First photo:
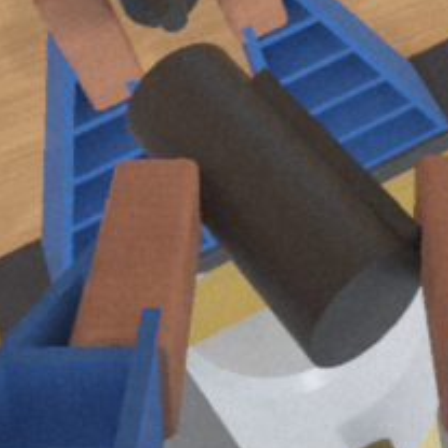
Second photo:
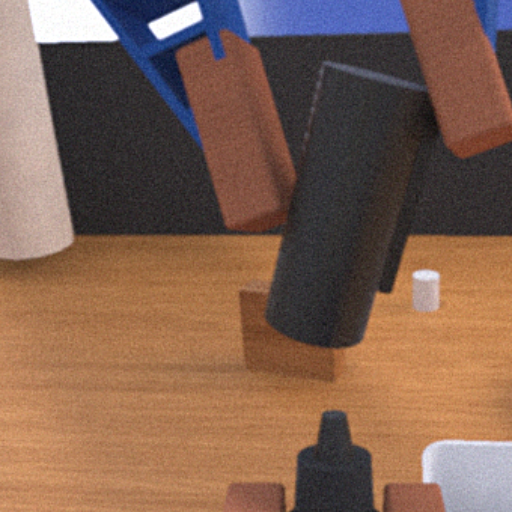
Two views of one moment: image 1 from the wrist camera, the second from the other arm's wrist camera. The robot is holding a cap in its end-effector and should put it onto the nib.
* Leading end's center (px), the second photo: (313, 325)
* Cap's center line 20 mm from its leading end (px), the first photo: (258, 183)
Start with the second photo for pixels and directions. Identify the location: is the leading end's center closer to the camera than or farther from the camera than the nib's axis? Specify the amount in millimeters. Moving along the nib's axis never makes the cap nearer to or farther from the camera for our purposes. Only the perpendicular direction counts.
0 mm
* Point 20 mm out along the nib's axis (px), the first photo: (210, 102)
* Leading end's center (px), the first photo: (179, 92)
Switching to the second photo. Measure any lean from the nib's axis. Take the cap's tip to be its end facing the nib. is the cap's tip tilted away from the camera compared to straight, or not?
yes
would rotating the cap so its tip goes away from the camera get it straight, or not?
no
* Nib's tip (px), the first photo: (174, 21)
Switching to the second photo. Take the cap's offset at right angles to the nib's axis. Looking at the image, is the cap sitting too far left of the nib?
Yes
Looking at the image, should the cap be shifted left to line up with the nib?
No
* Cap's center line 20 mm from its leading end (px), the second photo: (342, 215)
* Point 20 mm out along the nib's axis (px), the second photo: (334, 301)
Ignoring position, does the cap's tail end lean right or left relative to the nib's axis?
Right
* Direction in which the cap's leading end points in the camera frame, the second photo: [-0.24, 0.92, 0.32]
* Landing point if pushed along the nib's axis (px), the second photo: (314, 413)
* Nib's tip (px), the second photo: (334, 414)
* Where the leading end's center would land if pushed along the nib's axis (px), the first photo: (152, 29)
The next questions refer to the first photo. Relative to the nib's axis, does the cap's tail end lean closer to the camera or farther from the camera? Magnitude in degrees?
9.0 deg farther
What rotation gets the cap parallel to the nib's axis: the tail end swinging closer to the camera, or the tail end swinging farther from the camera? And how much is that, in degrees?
9.0 deg closer
